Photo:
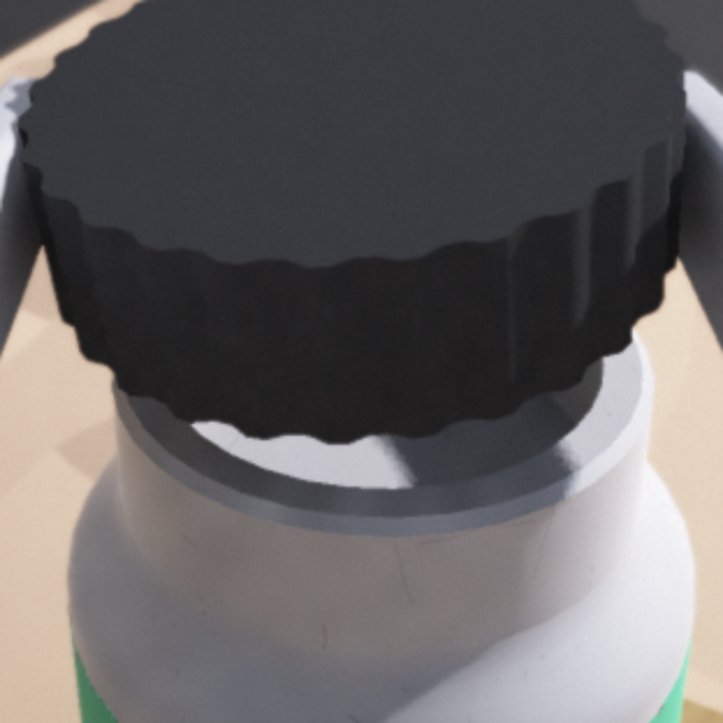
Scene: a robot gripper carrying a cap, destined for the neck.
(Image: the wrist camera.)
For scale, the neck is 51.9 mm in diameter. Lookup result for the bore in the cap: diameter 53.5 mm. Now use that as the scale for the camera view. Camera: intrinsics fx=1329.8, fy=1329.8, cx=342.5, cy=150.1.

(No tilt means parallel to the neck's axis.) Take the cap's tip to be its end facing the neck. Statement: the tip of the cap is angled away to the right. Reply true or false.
true
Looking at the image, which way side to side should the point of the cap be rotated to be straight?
Left
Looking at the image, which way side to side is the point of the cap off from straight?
Right
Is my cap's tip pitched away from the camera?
Yes.
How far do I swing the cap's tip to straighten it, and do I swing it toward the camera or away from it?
6.3°, toward the camera
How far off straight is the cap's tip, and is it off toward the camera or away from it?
6.3°, away from the camera
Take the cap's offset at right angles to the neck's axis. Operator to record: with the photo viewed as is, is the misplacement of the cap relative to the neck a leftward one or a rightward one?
Leftward
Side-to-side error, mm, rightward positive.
-2 mm
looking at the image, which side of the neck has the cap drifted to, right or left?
left
